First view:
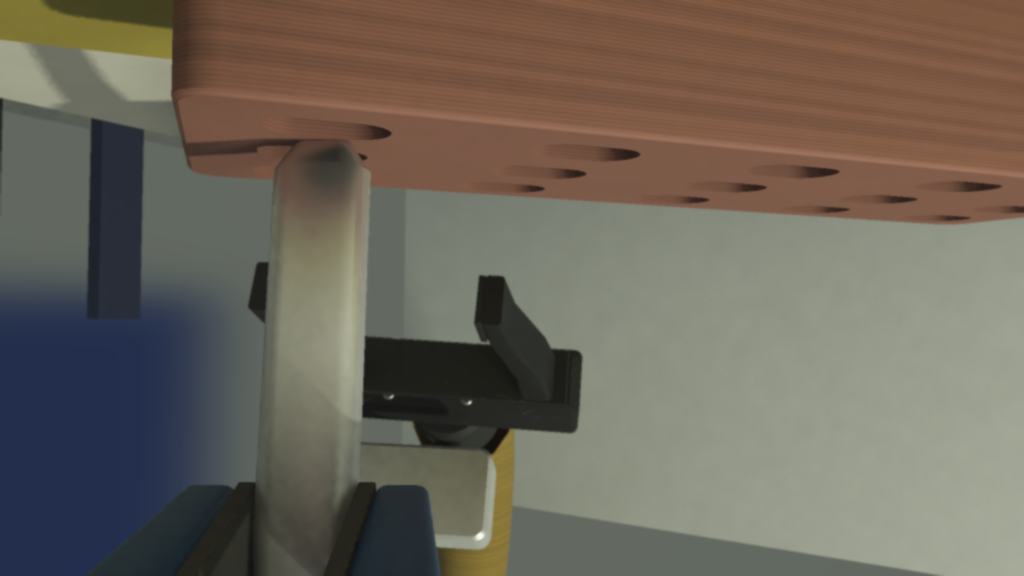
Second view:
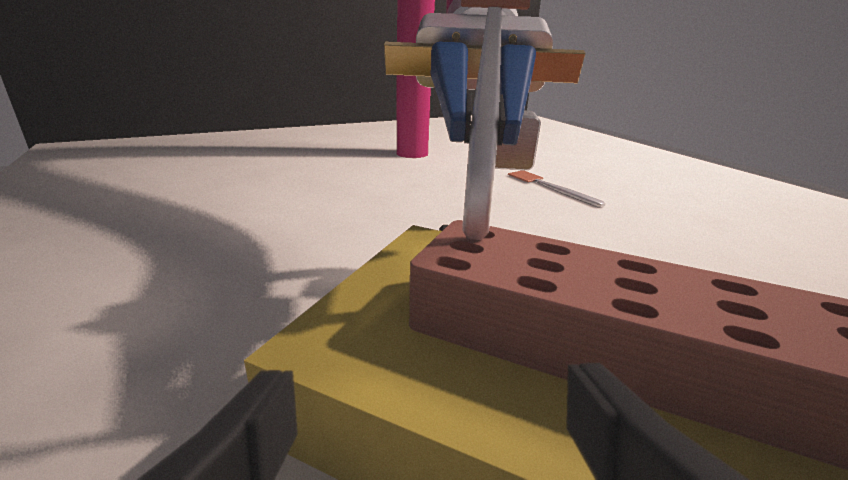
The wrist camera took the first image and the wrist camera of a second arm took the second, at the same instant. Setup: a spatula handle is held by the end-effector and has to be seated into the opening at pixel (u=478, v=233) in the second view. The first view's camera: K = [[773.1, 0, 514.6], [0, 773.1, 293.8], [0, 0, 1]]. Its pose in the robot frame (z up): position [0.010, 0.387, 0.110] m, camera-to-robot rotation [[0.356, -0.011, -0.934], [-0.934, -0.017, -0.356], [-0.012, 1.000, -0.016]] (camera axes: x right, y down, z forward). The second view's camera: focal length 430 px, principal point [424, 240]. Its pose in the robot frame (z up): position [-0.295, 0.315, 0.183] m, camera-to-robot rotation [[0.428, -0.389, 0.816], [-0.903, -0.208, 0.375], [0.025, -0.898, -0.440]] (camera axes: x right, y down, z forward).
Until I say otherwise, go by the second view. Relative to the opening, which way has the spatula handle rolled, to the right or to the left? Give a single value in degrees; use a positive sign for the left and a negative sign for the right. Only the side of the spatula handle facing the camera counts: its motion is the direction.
-21
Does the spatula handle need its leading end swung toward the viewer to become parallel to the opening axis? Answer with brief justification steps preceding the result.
Leading end at [474, 238]
50 mm back along its center line: [483, 138]
If it were straight, that would be at [483, 141]
The difference has a component of 4.0 px away from the viewer
At about 0.48 px/mm, that's 4.0 / 0.48 = 8.3 mm
Its rear end leans asin(8.3 / 50) = 10° that way, so its leading end points toward the viewer
Final answer: no
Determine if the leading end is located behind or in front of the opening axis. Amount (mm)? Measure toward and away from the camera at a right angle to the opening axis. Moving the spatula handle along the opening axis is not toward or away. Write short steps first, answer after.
The second view: leading end at [474, 238], opening at [478, 233]
The first view: leading end at [323, 145], opening at [327, 129]
Let g be the gap along the axis, d the offset away from the second view's camera, and s the offset to the right in the second view
s ≈ -1.9 mm
In the second view it looks -3.0 mm out along the axis: 0.91 g + 0.42 d = -3.0
In the first view it looks 2.3 mm out along the axis: 0.98 g - 0.21 d - 0.04 s = 2.3
Solving: g = 0.5 mm, d = -8.2 mm
Final answer: in front, 8.2 mm
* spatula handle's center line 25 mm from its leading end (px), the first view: [315, 316]
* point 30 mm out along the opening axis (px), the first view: [323, 353]
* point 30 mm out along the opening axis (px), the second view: [483, 178]
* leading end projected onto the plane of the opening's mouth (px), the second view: [474, 239]
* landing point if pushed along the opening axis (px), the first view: [324, 142]
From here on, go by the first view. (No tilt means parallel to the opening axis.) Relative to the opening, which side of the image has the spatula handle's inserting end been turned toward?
Right
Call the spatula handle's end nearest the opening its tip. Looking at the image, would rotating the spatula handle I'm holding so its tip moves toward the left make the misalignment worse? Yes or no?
No
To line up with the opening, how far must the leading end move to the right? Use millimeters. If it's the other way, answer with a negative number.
0.4
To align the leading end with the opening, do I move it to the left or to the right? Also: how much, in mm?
right, 0.4 mm
